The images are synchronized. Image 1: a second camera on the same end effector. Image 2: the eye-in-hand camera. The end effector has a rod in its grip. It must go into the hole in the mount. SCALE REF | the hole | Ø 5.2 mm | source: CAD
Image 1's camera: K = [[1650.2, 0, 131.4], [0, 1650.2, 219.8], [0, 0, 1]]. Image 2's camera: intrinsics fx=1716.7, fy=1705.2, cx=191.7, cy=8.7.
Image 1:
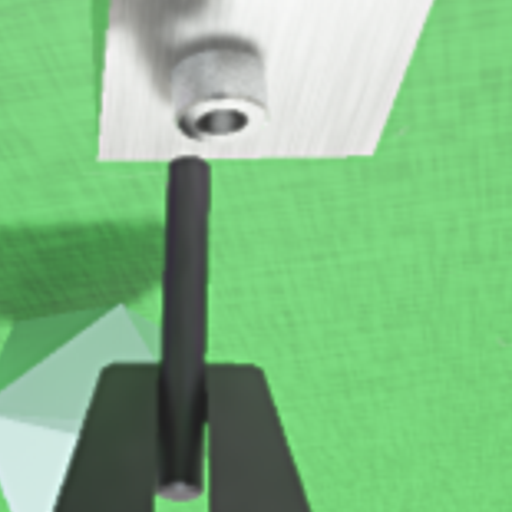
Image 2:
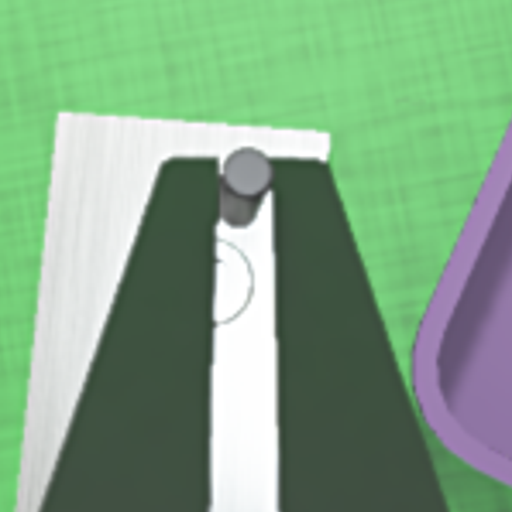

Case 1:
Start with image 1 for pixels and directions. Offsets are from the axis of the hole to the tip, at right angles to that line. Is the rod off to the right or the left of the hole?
It's off to the left.

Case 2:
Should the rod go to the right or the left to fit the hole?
It should go to the right.

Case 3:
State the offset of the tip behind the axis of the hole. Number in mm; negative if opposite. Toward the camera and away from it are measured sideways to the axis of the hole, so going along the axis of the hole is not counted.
7

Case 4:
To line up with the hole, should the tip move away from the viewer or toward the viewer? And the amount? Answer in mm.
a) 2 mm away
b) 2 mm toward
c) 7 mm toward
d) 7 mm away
c

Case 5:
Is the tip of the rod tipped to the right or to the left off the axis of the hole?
Right

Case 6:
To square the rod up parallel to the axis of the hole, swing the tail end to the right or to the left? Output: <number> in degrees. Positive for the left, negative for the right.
-5
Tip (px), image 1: [189, 163]
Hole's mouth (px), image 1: [222, 122]
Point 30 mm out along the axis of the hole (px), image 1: [248, 423]
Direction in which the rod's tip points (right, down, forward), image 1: [0.04, -0.90, 0.44]
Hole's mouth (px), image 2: [207, 280]
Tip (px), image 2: [238, 208]
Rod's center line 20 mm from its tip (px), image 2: [243, 188]
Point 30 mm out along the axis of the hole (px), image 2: [176, 264]
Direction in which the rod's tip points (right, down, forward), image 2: [0.00, 0.20, 0.98]
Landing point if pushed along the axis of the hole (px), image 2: [238, 208]
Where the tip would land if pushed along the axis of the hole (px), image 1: [188, 160]

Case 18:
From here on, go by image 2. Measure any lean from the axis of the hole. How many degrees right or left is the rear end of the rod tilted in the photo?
5° right.
